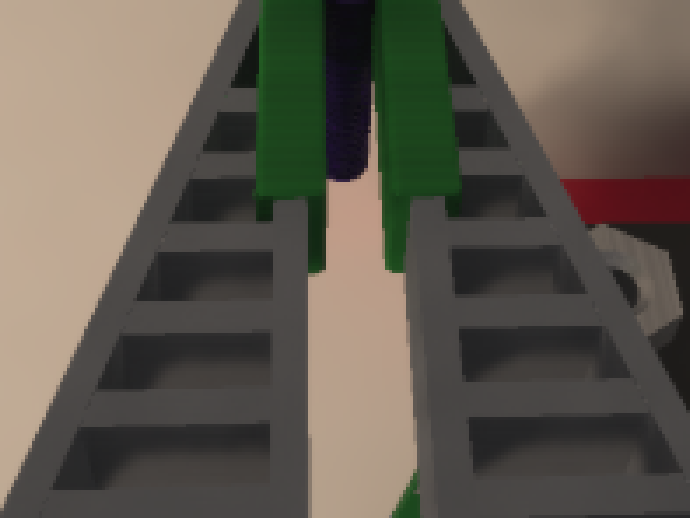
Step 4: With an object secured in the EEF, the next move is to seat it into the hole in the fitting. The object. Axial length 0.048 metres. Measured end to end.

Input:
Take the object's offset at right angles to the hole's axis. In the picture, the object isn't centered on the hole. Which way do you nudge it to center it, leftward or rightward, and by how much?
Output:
Rightward, 43.7 mm
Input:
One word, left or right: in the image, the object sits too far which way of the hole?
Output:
left
